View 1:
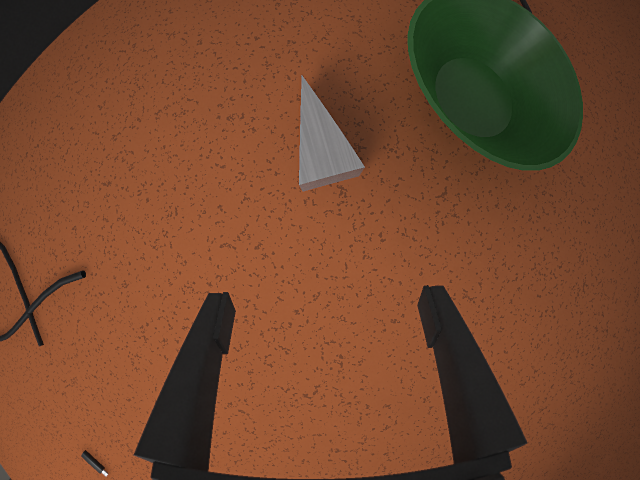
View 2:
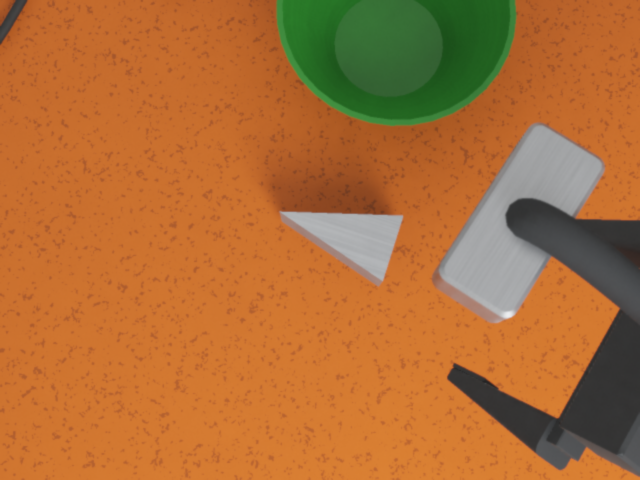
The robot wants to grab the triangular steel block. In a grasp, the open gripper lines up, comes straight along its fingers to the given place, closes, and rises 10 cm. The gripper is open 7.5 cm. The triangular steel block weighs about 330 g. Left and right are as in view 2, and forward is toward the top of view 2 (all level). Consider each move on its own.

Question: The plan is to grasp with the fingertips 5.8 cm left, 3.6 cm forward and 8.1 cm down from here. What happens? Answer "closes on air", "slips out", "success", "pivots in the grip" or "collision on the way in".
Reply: success

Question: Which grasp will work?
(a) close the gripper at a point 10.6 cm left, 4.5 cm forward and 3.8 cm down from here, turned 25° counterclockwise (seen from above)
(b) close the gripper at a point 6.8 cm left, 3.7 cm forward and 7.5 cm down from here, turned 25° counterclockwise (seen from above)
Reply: (b)

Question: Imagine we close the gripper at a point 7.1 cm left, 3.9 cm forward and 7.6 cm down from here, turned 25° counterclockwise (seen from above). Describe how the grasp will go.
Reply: It's held firmly, and lifts cleanly.

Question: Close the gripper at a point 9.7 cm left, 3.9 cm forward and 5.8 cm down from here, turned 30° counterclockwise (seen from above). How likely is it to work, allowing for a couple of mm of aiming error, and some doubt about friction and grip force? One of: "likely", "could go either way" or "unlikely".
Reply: could go either way

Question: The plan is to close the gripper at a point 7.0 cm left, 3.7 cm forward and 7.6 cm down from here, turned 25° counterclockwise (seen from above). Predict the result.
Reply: It's held firmly, and lifts cleanly.

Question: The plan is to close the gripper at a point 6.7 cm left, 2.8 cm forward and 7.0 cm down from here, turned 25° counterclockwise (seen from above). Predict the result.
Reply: It's held firmly, and lifts cleanly.
